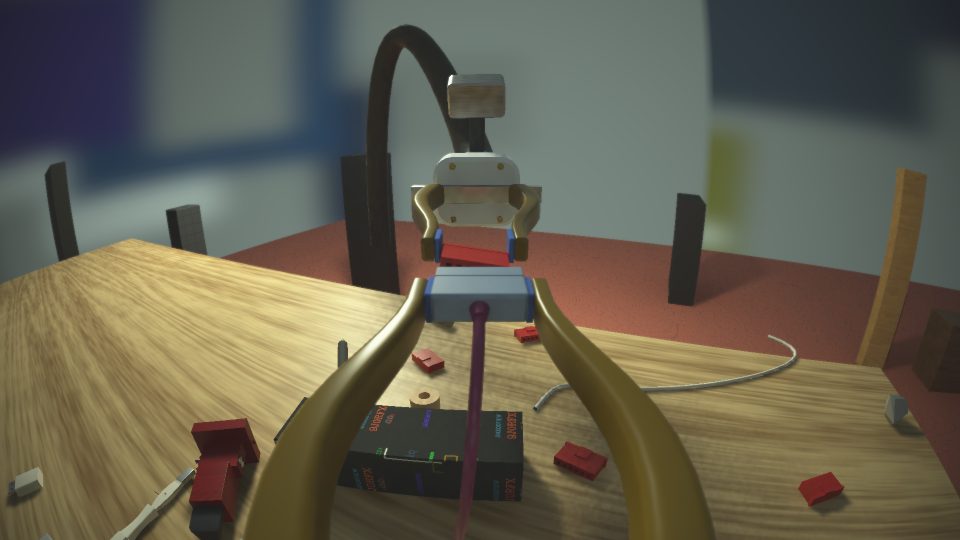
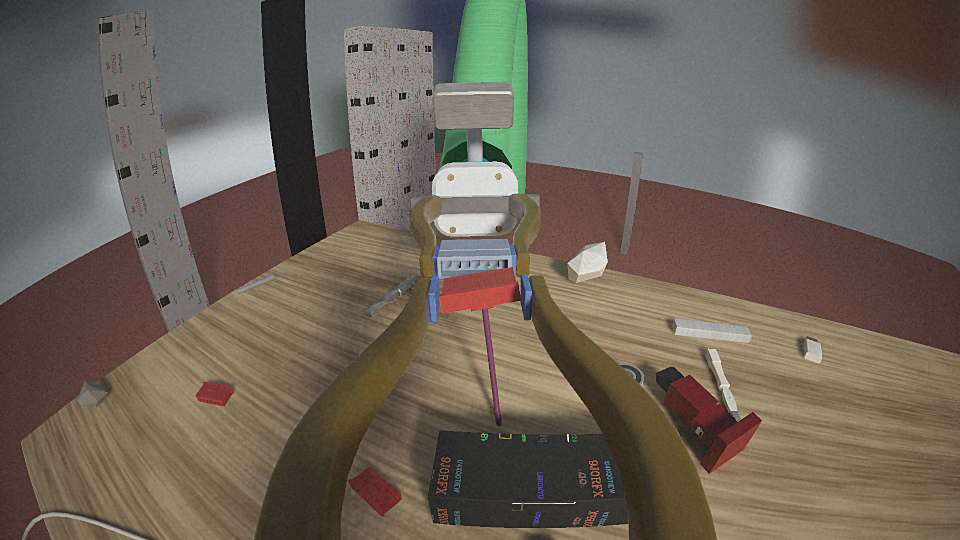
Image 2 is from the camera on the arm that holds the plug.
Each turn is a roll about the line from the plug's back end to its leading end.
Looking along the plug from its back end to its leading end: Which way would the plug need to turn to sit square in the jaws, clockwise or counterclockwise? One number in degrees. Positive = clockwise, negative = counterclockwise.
9
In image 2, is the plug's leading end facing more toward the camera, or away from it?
away
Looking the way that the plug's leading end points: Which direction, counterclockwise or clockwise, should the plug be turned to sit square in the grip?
clockwise
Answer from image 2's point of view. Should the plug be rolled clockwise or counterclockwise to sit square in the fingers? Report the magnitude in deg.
clockwise, 9°
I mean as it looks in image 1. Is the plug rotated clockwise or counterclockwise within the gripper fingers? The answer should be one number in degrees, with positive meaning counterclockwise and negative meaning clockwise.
-9
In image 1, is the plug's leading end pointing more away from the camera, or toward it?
toward
